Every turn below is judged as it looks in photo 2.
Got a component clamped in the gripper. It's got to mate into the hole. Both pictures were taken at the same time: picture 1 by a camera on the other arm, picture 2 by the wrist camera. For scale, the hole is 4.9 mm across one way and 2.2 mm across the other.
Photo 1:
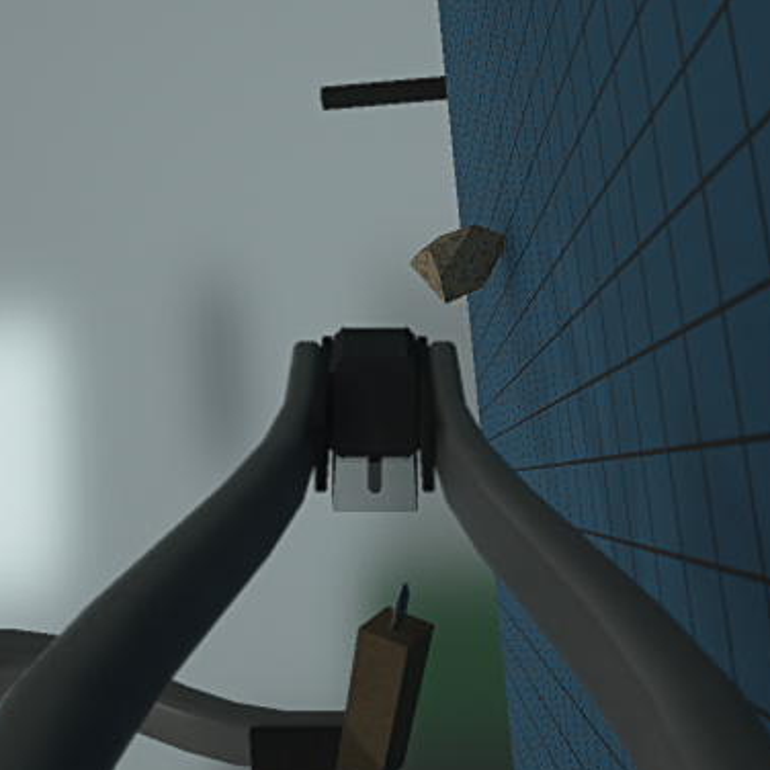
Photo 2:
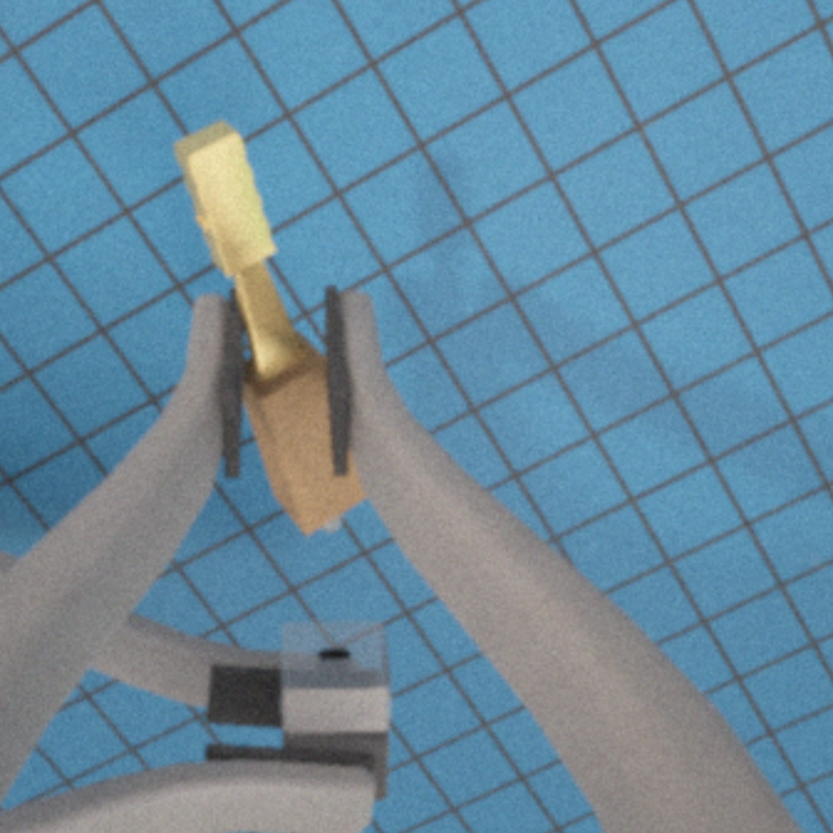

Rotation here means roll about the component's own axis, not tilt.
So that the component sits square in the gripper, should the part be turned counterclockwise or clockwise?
Clockwise

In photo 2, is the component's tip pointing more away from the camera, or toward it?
Away
